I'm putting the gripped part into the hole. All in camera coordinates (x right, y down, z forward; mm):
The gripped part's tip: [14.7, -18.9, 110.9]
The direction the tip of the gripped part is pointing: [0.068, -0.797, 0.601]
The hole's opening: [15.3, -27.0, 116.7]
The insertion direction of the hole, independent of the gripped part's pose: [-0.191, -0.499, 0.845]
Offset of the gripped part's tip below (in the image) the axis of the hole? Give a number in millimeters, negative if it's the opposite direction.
4.0
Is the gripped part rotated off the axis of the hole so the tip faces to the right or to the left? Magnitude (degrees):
Right, 14 deg
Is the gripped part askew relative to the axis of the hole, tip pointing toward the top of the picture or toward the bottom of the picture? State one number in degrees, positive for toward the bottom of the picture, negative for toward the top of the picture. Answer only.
-22
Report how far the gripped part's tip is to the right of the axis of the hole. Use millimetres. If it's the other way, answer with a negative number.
-2.4
